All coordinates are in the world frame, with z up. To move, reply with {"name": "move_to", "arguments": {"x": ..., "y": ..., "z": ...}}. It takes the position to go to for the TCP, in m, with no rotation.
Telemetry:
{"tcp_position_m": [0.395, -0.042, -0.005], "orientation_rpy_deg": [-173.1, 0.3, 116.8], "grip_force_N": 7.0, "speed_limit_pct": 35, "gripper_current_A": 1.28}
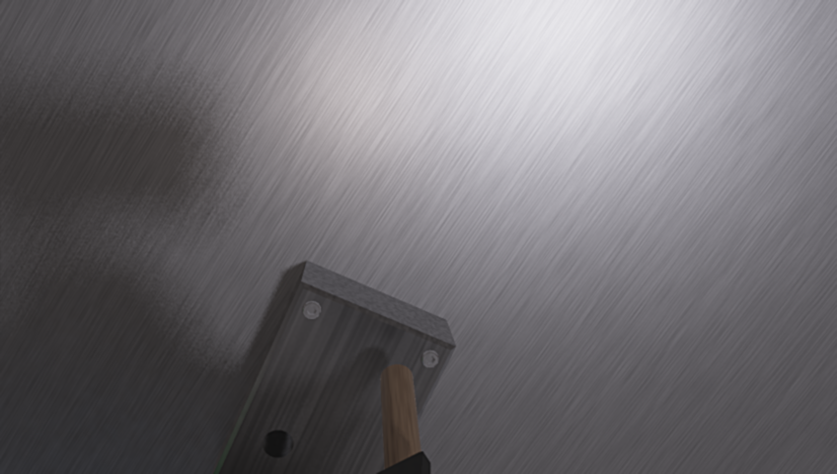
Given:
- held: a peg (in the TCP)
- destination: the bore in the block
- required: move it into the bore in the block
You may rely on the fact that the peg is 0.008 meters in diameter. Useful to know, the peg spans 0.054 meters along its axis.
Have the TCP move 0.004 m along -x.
{"name": "move_to", "arguments": {"x": 0.391, "y": -0.042, "z": -0.005}}
